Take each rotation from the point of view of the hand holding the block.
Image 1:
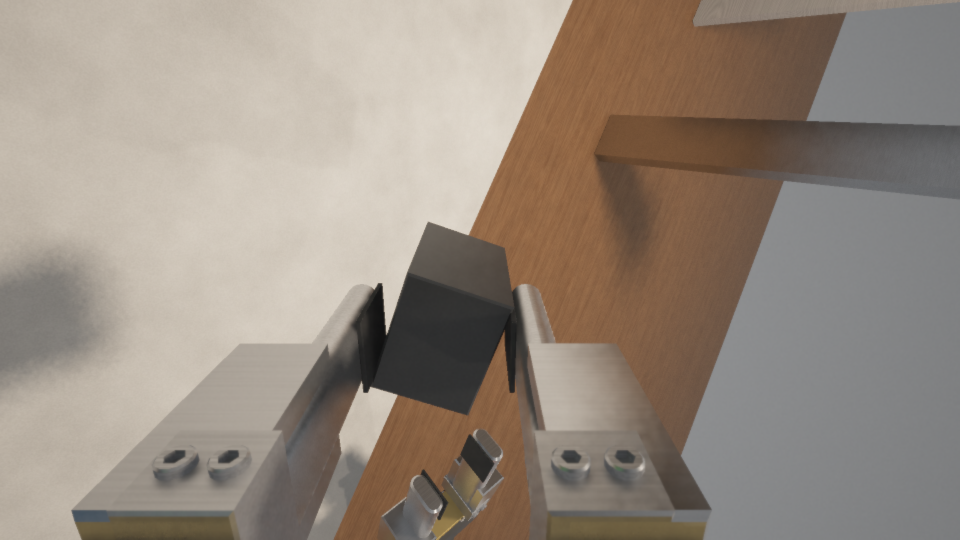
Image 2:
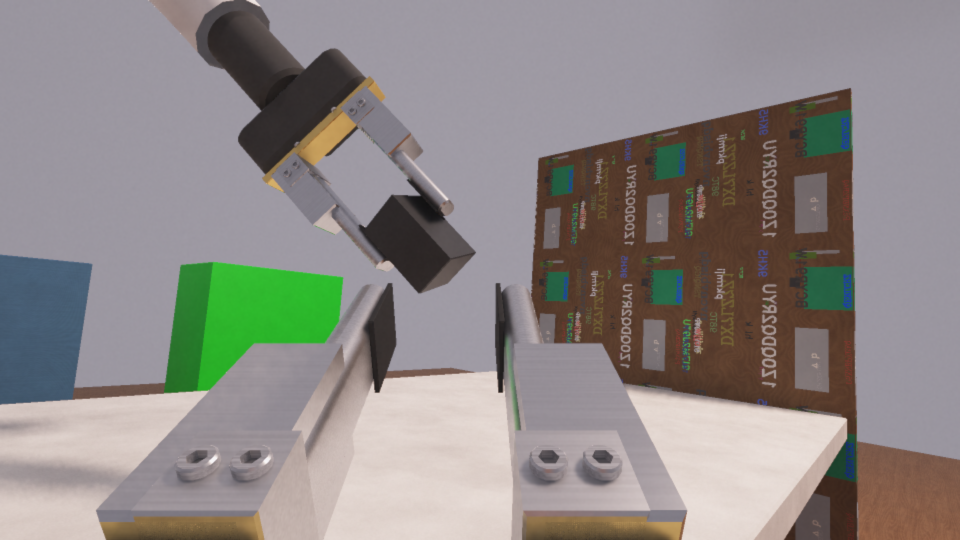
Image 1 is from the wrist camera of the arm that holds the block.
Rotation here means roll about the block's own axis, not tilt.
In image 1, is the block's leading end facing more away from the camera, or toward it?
away
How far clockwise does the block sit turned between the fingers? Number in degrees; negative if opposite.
20
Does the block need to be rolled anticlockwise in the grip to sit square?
yes
